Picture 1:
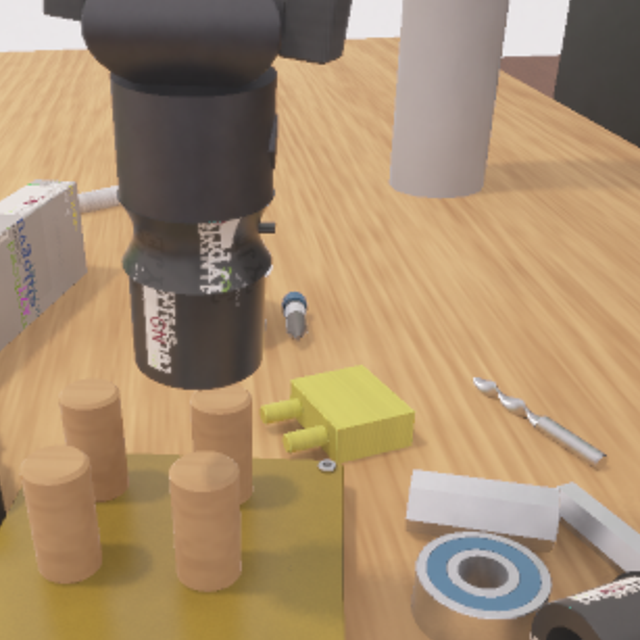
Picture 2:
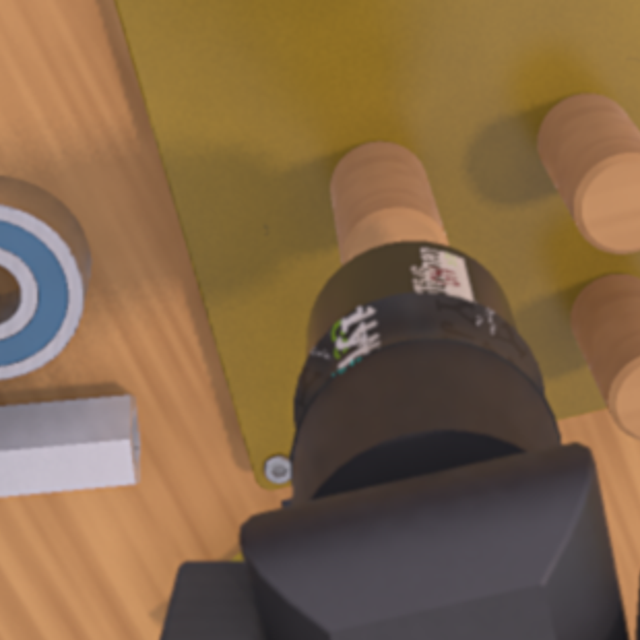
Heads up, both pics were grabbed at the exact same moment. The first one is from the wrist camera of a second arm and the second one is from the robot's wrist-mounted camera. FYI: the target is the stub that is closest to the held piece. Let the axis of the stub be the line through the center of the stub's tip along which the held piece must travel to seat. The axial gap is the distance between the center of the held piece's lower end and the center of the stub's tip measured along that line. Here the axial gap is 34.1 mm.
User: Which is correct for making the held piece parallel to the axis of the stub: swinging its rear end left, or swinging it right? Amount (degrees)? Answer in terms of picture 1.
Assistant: 1° left

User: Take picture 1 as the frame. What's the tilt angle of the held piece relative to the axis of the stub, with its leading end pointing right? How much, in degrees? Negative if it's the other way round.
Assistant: -1

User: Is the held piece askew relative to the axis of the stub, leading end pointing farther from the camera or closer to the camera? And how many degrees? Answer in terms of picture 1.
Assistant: 5° farther

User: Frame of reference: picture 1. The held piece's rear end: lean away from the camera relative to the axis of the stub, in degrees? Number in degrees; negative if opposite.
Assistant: -5

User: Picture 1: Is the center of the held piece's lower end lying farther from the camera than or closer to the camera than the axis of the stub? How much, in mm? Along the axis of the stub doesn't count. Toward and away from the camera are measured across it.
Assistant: 2.9 mm closer

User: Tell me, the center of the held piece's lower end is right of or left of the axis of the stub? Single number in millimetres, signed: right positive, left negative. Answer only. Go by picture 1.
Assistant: 0.1
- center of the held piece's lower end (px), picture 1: [198, 355]
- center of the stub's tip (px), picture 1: [204, 467]
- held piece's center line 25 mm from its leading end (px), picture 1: [197, 257]
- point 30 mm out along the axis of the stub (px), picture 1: [199, 365]
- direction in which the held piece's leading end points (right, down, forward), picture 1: [0.00, 0.78, 0.62]
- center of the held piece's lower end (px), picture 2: [411, 338]
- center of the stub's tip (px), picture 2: [396, 261]
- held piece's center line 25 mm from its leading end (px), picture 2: [420, 412]
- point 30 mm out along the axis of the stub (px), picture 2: [415, 341]
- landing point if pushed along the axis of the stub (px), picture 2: [390, 246]
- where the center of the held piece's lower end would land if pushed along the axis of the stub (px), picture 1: [204, 473]

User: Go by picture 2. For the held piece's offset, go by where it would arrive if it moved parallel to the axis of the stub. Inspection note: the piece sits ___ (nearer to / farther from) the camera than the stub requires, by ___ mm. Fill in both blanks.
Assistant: Nearer to, 2.8 mm

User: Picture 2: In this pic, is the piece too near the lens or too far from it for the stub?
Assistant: Too near
